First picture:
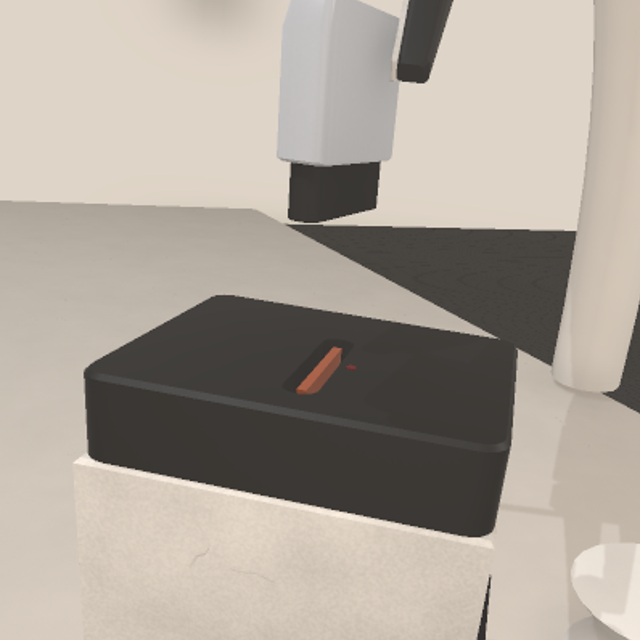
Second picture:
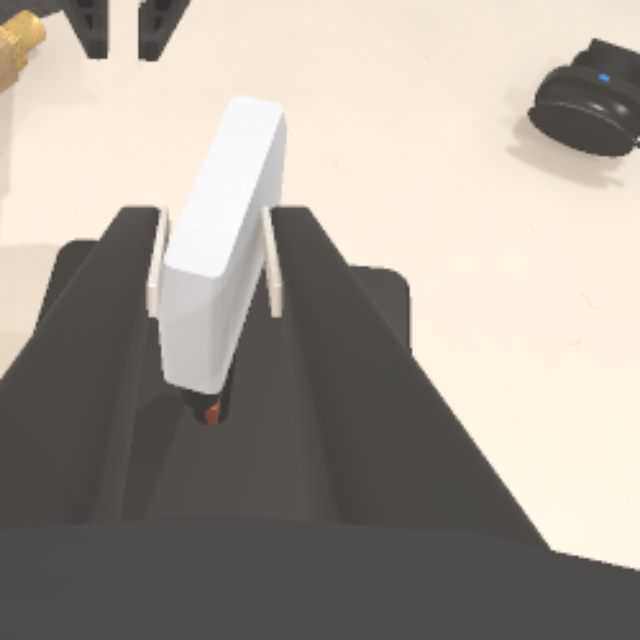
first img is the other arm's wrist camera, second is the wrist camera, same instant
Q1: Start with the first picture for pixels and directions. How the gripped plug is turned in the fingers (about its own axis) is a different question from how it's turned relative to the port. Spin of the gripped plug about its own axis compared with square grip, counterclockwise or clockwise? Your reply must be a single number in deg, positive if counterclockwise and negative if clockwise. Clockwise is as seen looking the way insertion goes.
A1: -17.1
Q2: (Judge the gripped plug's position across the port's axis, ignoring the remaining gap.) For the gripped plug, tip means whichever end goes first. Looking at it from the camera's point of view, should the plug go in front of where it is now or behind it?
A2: front
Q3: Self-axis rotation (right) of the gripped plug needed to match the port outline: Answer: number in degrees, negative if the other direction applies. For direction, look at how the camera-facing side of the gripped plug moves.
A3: +9.9
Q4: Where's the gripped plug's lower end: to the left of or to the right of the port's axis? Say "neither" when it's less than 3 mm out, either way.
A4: neither
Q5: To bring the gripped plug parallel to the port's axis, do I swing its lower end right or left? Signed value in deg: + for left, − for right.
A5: +0.4
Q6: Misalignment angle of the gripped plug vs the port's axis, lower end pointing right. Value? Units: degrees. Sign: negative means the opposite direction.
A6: +0.4
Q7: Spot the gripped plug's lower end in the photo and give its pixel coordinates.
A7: (335, 213)
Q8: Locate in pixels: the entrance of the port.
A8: (321, 363)
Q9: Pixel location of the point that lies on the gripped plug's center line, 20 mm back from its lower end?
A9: (343, 111)
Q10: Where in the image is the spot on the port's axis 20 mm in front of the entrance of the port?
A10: (329, 269)
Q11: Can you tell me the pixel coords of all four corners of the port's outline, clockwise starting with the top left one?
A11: (326, 337), (357, 342), (314, 396), (277, 389)
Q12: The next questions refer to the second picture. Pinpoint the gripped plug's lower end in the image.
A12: (225, 323)
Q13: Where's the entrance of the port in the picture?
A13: (219, 348)
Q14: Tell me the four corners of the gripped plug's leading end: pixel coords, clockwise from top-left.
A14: (234, 244), (267, 252), (214, 414), (176, 403)
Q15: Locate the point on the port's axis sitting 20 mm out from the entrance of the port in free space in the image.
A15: (219, 296)
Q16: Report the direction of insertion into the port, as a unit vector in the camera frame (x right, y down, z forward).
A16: [0.01, 0.63, 0.77]
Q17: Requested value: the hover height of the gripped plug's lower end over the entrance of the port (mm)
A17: 29.4 mm
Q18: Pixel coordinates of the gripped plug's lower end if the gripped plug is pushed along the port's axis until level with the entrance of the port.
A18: (224, 399)
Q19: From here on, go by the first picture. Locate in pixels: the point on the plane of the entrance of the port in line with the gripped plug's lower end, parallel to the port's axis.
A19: (324, 345)
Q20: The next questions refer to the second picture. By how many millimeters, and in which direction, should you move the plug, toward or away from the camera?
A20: 11.8 mm away from the camera
